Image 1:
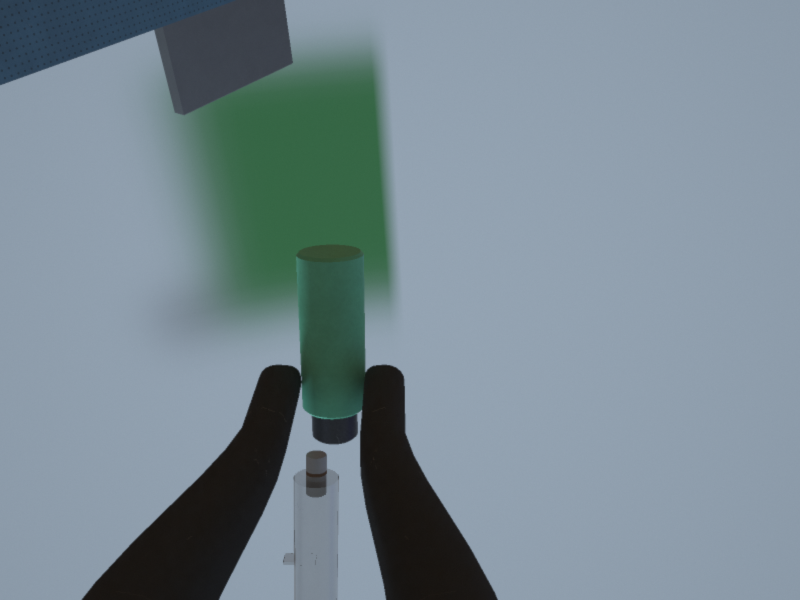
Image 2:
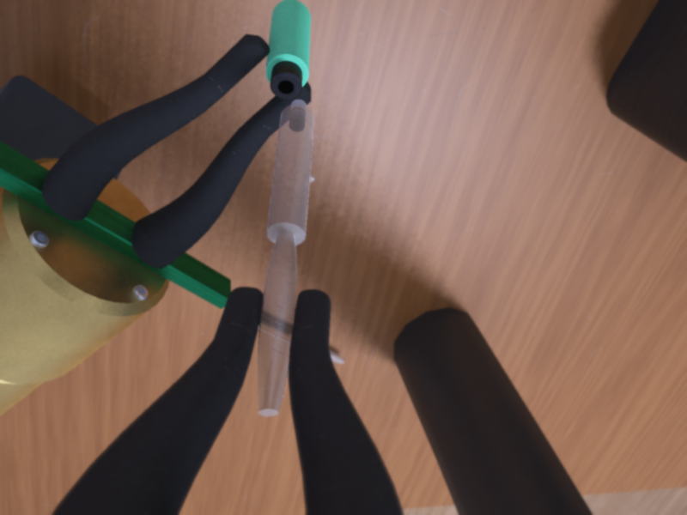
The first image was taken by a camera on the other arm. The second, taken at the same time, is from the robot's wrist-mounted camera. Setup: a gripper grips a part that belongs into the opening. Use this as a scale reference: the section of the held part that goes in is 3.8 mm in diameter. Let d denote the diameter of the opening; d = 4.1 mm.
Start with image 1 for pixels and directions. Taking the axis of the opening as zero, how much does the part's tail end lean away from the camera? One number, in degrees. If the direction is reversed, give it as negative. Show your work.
Tip at (316, 454)
20 mm back along its center line: (315, 553)
If it were straight, that would be at (319, 548)
The difference has a component of 4.6 px nearer to the camera
At about 3.3 px/mm, that's 4.6 / 3.3 = 1.4 mm
Its tail end leans asin(1.4 / 20) = 4° that way, so its tip points further from the camera
Final answer: -4
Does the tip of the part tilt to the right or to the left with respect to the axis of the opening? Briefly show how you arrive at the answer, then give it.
Tip at (316, 454)
20 mm back along its center line: (315, 553)
If it were straight, that would be at (319, 548)
The difference has a component of 4.0 px to the left
At about 5.35 px/mm, that's 4.0 / 5.35 = 0.7 mm
Its tail end leans asin(0.7 / 20) = 2° that way, so its tip points to the right
Final answer: right
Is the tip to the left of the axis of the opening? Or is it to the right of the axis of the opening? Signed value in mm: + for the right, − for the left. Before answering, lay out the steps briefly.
Tip at (316, 454), opening at (335, 434)
Gap along the axis ≈ 4.6 mm
Pushed straight in, it lands at (315, 431)
Its miss has a component of 19.6 px to the left
Scale that way ≈ 5.64 px/mm
Offset = 19.6 / 5.64 = 3.5 mm
Final answer: -3.5
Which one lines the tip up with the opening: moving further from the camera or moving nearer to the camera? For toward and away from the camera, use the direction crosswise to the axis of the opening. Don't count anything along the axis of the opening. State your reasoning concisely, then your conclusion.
Image 1: tip at (316, 454), opening at (335, 434)
Image 2: tip at (298, 105), opening at (286, 87)
Let g be the gap along the axis, d the offset away from image 1's camera, and s the offset to the right in image 1
s ≈ -3.5 mm
In image 1 it looks 3.4 mm out along the axis: 0.89 g - 0.46 d - 0.01 s = 3.4
In image 2 it looks 3.5 mm across the axis (right is positive): 0.74 d - 0.67 s = 3.5
Solving: g = 4.6 mm, d = 1.6 mm
Final answer: nearer
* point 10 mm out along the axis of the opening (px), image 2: (284, 112)
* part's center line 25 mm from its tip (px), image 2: (291, 179)
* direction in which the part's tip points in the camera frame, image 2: [0.03, -0.82, 0.57]
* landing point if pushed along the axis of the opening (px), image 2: (299, 93)
